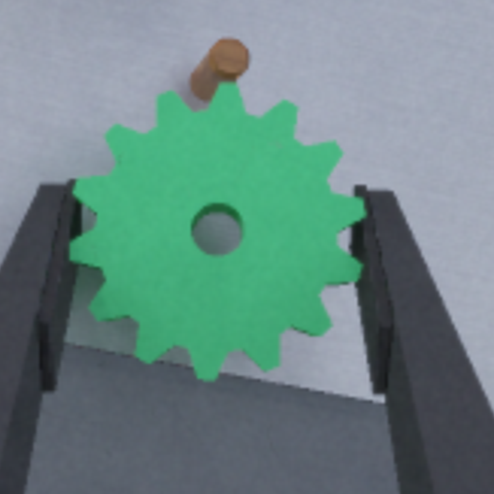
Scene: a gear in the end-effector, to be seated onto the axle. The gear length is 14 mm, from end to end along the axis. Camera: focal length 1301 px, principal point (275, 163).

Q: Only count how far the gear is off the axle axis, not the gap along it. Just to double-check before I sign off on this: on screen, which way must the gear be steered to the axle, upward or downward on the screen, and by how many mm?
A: Upward, 26.4 mm
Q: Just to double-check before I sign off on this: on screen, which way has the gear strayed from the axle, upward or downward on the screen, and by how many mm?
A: Downward, 26.4 mm
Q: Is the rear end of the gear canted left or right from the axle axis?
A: left
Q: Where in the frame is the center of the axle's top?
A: (230, 57)
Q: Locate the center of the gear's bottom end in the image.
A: (216, 237)
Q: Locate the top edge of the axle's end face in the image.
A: (230, 41)
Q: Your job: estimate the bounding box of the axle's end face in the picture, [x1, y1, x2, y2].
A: [214, 41, 246, 72]
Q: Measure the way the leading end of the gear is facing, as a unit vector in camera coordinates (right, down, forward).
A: [-0.05, 0.13, 0.99]
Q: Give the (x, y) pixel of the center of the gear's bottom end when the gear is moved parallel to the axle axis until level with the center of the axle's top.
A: (205, 242)
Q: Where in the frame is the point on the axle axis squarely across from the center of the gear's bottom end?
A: (242, 43)
